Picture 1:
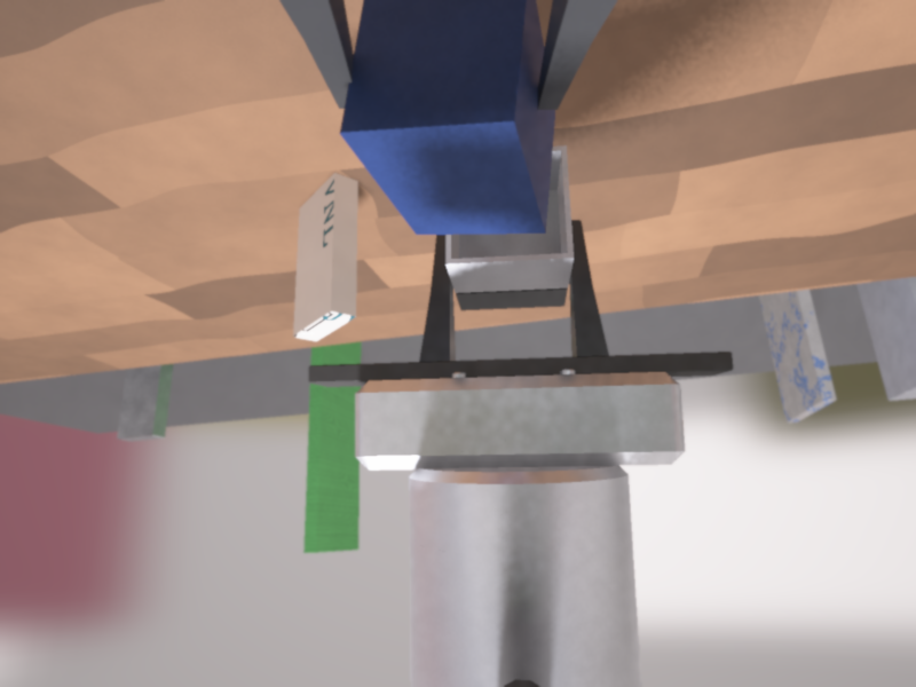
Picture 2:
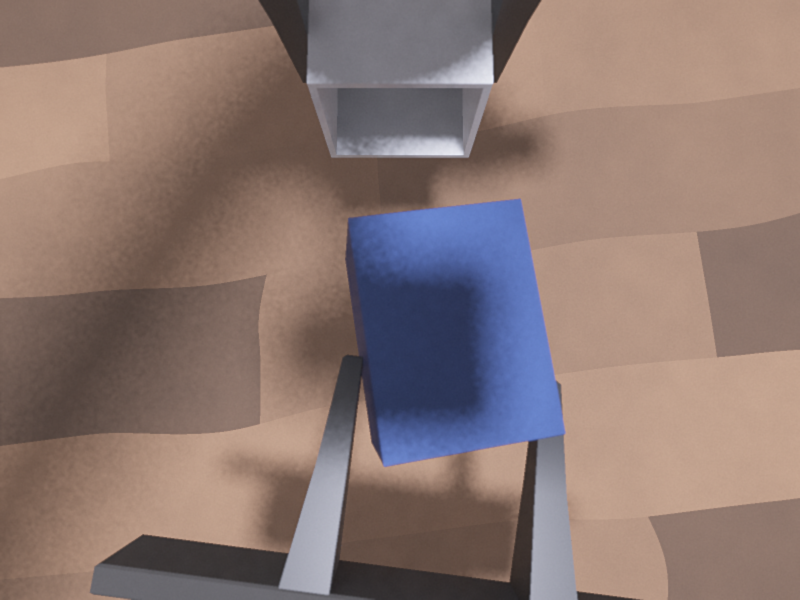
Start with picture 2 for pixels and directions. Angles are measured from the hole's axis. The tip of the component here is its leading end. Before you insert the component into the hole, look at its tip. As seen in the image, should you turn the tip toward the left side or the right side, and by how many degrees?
The right side, 9 degrees
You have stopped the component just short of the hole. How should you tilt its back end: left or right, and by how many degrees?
Left, 9°
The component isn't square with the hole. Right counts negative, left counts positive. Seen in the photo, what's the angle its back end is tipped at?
-9°
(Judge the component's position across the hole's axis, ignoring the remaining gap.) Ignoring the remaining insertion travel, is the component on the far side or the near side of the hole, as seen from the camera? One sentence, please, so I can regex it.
It is on the near side.
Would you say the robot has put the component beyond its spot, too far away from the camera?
No
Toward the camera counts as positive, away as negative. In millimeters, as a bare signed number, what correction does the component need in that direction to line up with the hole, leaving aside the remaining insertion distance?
-6.9
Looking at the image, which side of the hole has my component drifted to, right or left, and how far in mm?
Right, 5.4 mm
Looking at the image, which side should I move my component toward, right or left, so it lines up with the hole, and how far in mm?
Left, 5.4 mm
